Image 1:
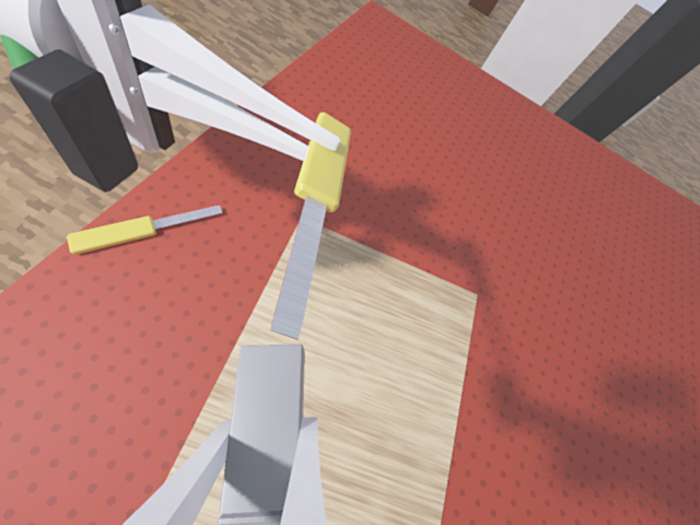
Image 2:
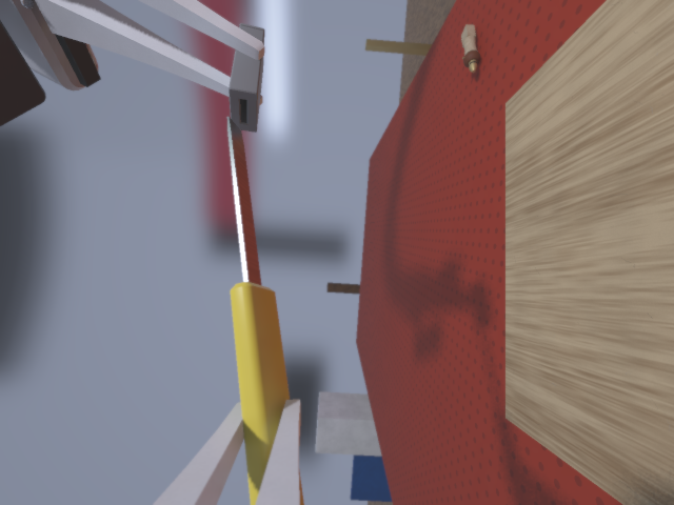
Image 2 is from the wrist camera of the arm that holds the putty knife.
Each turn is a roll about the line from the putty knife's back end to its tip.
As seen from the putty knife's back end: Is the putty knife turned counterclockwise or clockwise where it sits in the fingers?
counterclockwise
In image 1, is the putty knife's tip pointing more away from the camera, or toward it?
toward
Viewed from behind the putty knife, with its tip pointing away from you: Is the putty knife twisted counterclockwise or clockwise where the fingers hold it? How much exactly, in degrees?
15° counterclockwise
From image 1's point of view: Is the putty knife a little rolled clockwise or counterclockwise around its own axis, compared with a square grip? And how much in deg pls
15° clockwise
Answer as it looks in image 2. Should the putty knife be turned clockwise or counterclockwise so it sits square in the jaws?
clockwise
